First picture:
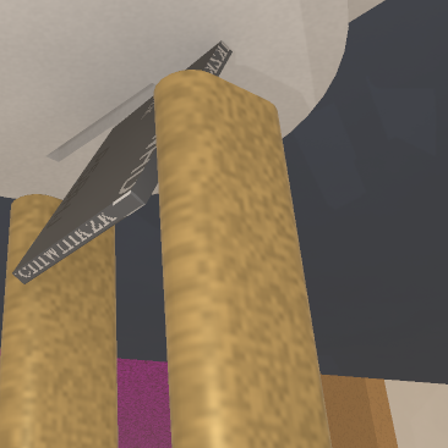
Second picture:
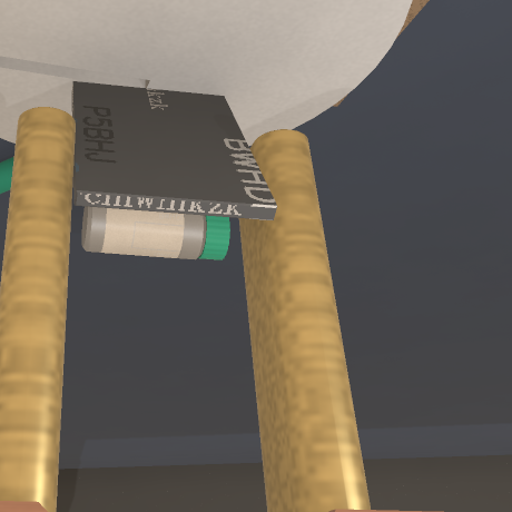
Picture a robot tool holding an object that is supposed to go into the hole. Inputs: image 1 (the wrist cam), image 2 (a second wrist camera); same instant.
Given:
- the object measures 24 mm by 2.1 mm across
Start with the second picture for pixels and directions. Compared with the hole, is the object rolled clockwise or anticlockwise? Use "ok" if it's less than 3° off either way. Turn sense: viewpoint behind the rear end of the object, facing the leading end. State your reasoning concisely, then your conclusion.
Across its leading end, its midline runs from (72, 86) to (222, 101)
Matched to the hole, that would run from (73, 80) to (220, 107)
So it's rolled about 5° anticlockwise
So: Anticlockwise
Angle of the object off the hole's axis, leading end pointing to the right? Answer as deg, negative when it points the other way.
-4
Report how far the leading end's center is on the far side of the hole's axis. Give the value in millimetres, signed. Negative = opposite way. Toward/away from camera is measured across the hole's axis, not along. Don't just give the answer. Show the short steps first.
The second picture: leading end at (148, 94), hole at (70, 72)
The first picture: leading end at (168, 92), hole at (101, 125)
Let g be the gap along the axis, d the offset away from the second picture's camera, and s the offset to the right in the second picture
s ≈ 12.2 mm
In the second picture it looks 2.5 mm out along the axis: 0.78 g + 0.62 d - 0.04 s = 2.5
In the first picture it looks 9.4 mm across the axis (right is positive): 0.89 d + 0.46 s = 9.4
Solving: g = 0.4 mm, d = 4.3 mm
So: 4.3
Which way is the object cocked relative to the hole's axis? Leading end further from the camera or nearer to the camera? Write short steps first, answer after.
If it were straight, the object would be seen about 53° from end-on
It's seen about 25° from end-on
Its rear end leans 53 - 25 = 28° nearer to the camera, so its leading end points further from the camera
So: Further
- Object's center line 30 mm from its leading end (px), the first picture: (79, 231)
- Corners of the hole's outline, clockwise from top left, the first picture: (45, 156), (151, 82), (165, 90), (58, 162)
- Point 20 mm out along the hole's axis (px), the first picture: (102, 245)
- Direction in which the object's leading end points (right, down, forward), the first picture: [0.41, -0.57, 0.72]
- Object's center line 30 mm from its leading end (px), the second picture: (174, 197)
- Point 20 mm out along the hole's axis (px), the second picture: (63, 187)
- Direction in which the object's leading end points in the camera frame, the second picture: [-0.07, -0.45, 0.89]
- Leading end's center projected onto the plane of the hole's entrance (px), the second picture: (148, 91)
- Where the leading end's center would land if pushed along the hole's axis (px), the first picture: (168, 88)
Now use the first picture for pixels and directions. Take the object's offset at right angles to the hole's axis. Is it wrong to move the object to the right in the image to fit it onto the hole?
Yes
